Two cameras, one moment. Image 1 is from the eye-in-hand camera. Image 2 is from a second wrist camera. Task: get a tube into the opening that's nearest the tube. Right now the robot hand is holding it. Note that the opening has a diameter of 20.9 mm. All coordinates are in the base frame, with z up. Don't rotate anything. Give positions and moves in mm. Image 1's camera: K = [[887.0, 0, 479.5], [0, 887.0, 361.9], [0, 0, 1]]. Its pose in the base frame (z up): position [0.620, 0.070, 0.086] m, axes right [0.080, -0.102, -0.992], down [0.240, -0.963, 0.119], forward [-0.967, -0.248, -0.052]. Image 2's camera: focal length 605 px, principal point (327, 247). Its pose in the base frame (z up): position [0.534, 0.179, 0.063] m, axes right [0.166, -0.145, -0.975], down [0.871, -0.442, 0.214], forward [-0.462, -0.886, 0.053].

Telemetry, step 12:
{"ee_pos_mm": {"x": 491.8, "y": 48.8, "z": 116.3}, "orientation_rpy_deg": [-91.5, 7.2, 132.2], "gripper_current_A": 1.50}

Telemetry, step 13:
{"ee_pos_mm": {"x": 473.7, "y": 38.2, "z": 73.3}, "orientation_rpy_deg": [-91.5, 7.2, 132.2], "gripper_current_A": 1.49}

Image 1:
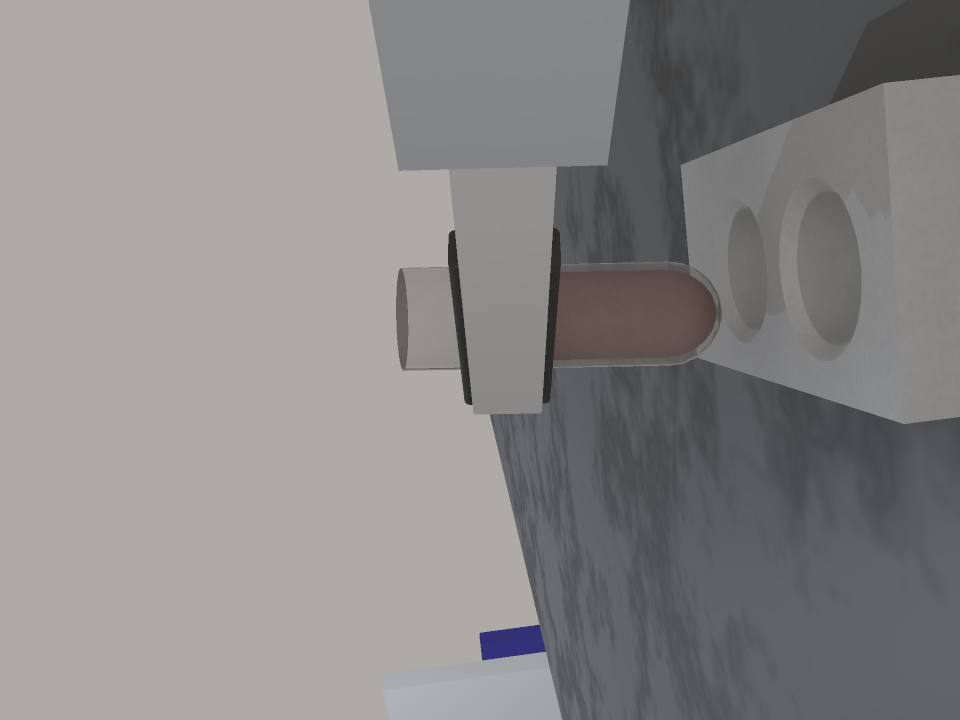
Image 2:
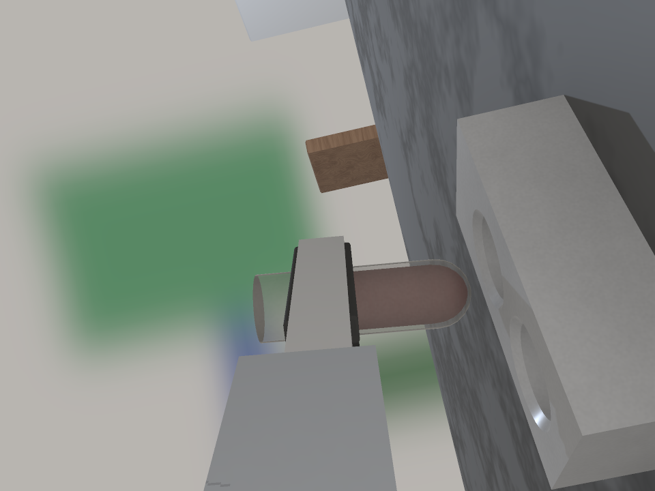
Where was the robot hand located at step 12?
{"x": 491.8, "y": 48.8, "z": 116.3}
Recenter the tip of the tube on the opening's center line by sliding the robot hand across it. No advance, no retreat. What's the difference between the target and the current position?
{"x": -4.7, "y": 5.8, "z": 0.0}
